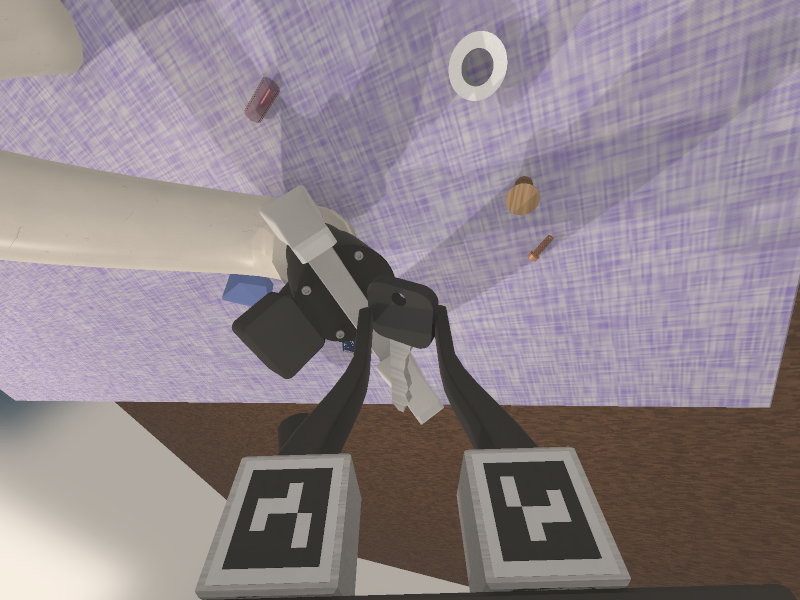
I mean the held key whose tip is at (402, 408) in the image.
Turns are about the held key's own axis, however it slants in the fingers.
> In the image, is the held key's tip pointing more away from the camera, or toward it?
away
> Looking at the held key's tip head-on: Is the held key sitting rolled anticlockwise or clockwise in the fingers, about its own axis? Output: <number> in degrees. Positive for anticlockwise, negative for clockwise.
+28
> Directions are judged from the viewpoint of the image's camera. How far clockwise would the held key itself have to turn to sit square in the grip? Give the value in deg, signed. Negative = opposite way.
-28
